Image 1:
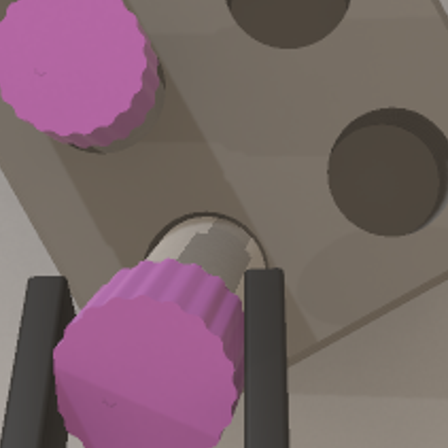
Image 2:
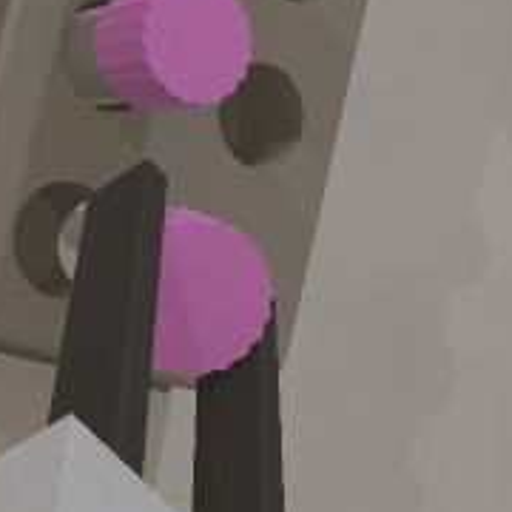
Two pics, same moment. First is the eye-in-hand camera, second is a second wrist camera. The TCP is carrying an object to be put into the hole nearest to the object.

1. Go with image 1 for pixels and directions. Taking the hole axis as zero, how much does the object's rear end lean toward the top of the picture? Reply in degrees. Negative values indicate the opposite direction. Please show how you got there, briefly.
Tip at (210, 270)
30 mm back along its center line: (168, 342)
If it were straight, that would be at (191, 269)
The difference has a component of 73.1 px toward the bottom of the picture
At about 9.0 px/mm, that's 73.1 / 9.0 = 8.1 mm
Its rear end leans asin(8.1 / 30) = 16° that way, so its tip points toward the top of the picture
Answer: -16
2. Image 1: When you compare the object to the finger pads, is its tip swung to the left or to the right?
Right
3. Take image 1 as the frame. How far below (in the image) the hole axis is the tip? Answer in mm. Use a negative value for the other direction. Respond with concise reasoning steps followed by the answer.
Tip at (210, 270), hole at (205, 275)
Gap along the axis ≈ 9.9 mm
Pushed straight in, it lands at (215, 270)
Its miss has a component of 5.6 px toward the top of the picture
Scale that way ≈ 6.92 px/mm
Offset = 5.6 / 6.92 = 0.8 mm
Answer: -0.8
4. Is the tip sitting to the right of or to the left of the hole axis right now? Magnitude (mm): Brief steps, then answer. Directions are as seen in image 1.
Tip at (210, 270), hole at (205, 275)
Gap along the axis ≈ 9.9 mm
Pushed straight in, it lands at (215, 270)
Its miss has a component of 9.5 px to the right
Scale that way ≈ 6.91 px/mm
Offset = 9.5 / 6.91 = 1.4 mm
Answer: Right, 1.4 mm
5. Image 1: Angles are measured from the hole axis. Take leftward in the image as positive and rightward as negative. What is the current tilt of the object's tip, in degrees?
-5°
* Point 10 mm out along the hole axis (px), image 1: (200, 276)
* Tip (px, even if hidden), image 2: (106, 244)
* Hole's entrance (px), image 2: (66, 240)
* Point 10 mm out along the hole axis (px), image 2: (98, 241)
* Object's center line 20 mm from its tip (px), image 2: (144, 266)
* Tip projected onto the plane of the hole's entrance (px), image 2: (75, 242)
